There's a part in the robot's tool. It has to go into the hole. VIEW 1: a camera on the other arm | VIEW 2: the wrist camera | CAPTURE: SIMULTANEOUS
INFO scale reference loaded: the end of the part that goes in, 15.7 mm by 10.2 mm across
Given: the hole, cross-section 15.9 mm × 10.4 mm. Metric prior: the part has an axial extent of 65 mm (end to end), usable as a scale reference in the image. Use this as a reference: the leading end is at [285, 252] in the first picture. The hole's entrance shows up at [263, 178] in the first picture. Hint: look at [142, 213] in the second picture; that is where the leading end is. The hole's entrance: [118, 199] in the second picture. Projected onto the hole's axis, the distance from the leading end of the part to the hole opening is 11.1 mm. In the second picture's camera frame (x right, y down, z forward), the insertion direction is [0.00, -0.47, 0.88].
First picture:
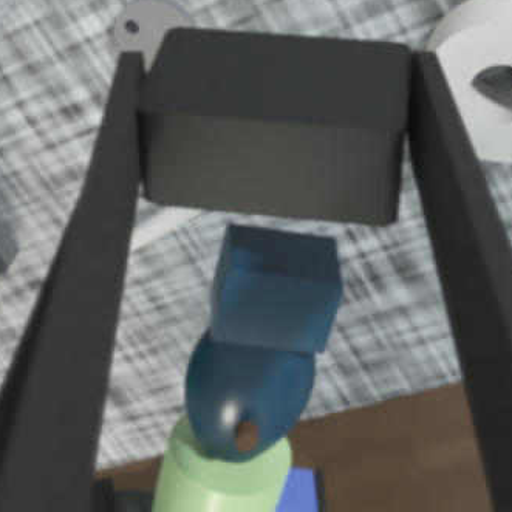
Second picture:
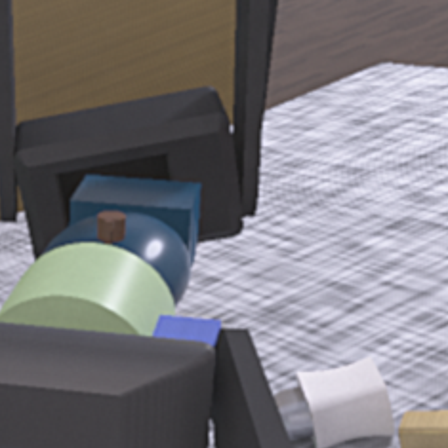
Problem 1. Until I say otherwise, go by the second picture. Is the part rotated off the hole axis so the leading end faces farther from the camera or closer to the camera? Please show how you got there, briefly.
Leading end at [142, 213]
50 mm back along its center line: [73, 356]
If it were straight, that would be at [177, 382]
The difference has a component of 38.7 px closer to the camera
At about 8.34 px/mm, that's 38.7 / 8.34 = 4.6 mm
Its rear end leans asin(4.6 / 50) = 5° that way, so its leading end points farther from the camera
So: Farther

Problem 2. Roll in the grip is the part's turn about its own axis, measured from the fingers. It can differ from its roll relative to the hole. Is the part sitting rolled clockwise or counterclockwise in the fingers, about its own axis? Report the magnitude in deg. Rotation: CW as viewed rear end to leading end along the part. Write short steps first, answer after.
Across its leading end, its midline runs from [89, 208] to [196, 217]
Square in the fingers, that would run from [89, 209] to [196, 216]
So it's rolled about 0°
So: 0°

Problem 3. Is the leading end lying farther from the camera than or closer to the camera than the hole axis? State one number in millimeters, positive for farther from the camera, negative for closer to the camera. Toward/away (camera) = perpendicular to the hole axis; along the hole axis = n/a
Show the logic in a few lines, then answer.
The second picture: leading end at [142, 213], hole at [118, 199]
The first picture: leading end at [285, 252], hole at [263, 178]
Let g be the gap along the axis, d the offset away from the second picture's camera, and s the offset to the right in the second picture
s ≈ 3.1 mm
In the second picture it looks 2.4 mm out along the axis: 0.35 g + 0.94 d - 0.02 s = 2.4
In the first picture it looks 10.0 mm out along the axis: 0.78 g - 0.61 d + 0.11 s = 10.0
Solving: g = 11.2 mm, d = -1.5 mm
So: -1.5

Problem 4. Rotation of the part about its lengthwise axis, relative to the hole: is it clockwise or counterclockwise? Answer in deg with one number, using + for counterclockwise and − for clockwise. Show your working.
Across its leading end, its midline runs from [89, 208] to [196, 217]
Matched to the hole, that would run from [90, 218] to [196, 206]
So it's rolled about 11° clockwise
So: -11

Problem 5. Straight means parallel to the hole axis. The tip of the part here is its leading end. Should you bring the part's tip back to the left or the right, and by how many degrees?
The left, 12°

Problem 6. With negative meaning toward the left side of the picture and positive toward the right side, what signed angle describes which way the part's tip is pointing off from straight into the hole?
+12°

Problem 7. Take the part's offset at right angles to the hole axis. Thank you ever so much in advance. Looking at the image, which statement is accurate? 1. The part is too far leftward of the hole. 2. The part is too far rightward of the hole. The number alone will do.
2

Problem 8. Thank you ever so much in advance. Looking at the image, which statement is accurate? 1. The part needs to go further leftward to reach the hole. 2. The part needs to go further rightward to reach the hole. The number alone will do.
1

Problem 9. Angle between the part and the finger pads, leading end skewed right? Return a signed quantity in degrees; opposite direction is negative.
13

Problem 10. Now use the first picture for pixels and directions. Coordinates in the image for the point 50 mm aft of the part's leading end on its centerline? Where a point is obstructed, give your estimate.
[215, 499]

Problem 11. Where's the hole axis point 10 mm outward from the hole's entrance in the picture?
[264, 236]

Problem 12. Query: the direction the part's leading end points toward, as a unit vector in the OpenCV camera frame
[0.20, -0.85, -0.48]

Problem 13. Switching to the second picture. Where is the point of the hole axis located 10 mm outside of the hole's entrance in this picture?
[122, 224]

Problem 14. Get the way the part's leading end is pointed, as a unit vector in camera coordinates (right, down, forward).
[0.22, -0.41, 0.88]

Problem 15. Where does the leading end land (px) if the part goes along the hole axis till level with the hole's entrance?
[137, 185]

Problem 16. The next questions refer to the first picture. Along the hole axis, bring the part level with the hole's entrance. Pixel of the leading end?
[285, 187]

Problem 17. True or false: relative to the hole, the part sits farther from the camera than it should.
False

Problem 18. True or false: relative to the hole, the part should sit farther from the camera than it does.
True
